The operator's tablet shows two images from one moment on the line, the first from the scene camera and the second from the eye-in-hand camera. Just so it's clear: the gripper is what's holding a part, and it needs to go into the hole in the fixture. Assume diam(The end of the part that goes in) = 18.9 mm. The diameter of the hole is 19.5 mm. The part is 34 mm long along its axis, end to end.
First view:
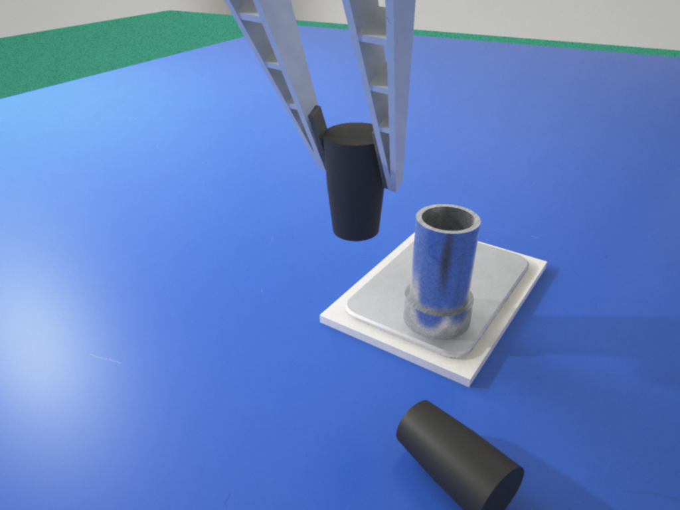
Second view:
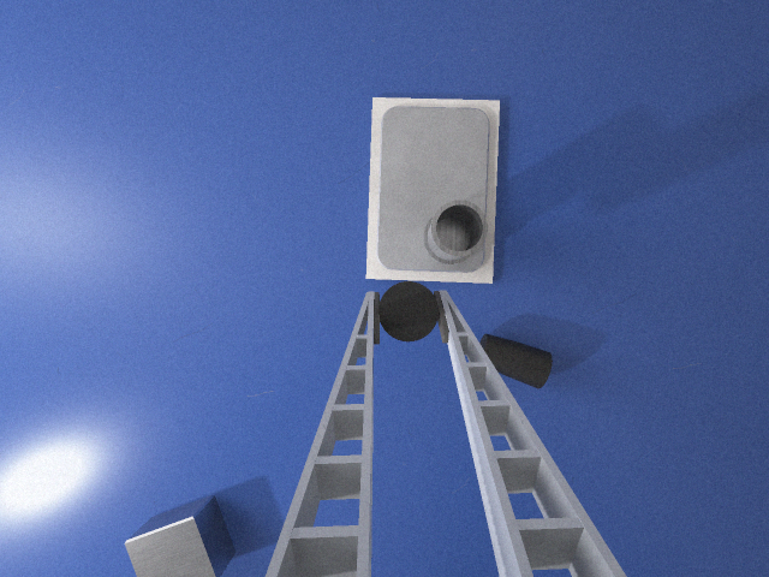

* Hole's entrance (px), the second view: (459, 228)
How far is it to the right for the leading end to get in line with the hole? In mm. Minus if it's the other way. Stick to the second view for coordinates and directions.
21.4
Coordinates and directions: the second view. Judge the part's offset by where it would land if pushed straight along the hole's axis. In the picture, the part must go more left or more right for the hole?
More right
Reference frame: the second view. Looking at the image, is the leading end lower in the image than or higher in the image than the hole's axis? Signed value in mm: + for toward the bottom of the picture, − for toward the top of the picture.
31.0
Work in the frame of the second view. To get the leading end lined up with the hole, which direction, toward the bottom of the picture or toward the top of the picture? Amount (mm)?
Up, 31.0 mm
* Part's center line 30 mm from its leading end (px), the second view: (408, 310)
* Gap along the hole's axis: 3.6 mm
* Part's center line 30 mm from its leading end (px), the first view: (355, 146)
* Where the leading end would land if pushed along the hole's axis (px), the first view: (355, 238)
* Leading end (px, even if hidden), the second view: (408, 302)
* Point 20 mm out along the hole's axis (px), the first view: (454, 167)
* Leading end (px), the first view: (355, 229)
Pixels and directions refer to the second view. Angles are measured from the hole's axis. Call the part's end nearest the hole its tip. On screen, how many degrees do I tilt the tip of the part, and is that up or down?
2°, down
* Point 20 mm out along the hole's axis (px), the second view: (466, 221)
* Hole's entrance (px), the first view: (448, 218)
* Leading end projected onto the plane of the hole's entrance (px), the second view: (408, 301)
